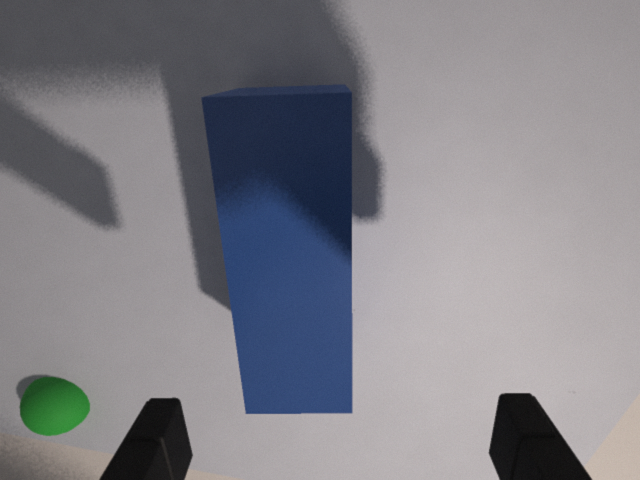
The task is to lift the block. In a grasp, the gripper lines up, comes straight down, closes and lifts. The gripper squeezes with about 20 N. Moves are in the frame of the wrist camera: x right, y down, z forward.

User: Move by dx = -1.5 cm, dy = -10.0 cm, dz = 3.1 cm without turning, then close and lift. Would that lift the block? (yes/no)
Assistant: yes

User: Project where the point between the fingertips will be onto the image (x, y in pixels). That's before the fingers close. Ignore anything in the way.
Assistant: (294, 124)

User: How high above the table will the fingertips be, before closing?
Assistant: 1.5 cm
